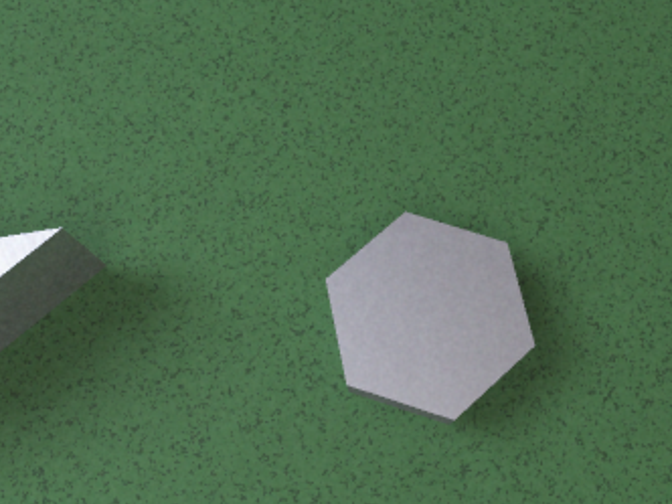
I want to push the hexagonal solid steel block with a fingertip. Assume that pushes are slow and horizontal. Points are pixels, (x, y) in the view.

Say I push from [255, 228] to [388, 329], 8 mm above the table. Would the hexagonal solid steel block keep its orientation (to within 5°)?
No.
